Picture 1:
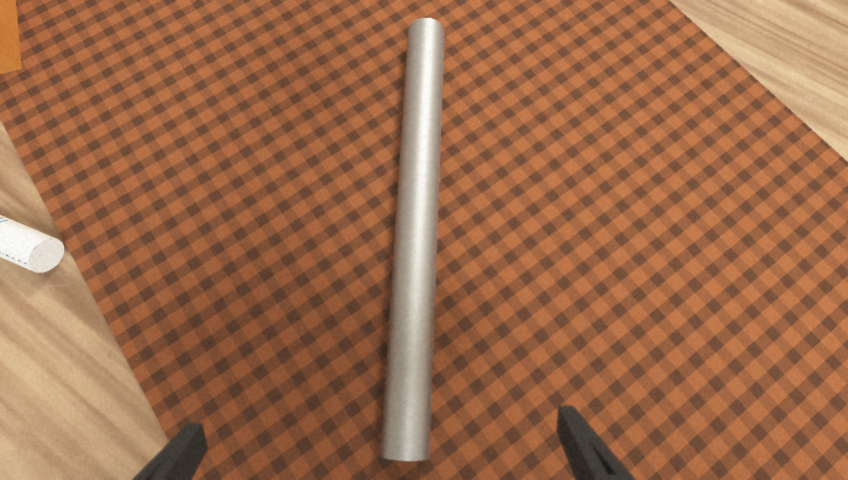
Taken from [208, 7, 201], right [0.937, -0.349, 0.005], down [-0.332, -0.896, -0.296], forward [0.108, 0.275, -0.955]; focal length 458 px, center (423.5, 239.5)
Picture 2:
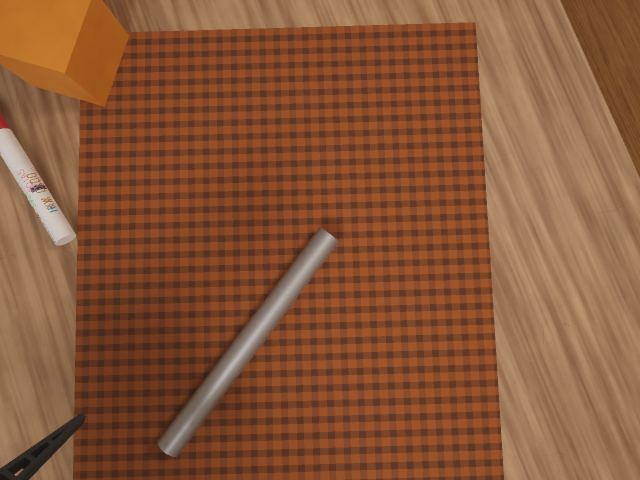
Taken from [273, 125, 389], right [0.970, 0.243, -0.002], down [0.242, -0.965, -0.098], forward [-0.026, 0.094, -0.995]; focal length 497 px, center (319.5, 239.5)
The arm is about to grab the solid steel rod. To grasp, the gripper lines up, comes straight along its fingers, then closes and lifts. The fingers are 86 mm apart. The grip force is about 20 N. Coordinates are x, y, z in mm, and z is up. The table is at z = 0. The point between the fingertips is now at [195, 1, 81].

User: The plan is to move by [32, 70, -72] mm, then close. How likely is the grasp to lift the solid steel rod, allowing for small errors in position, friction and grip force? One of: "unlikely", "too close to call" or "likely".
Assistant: likely

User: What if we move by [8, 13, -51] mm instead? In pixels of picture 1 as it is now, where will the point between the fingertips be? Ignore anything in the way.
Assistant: [403, 370]

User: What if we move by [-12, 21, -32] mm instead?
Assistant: [335, 367]
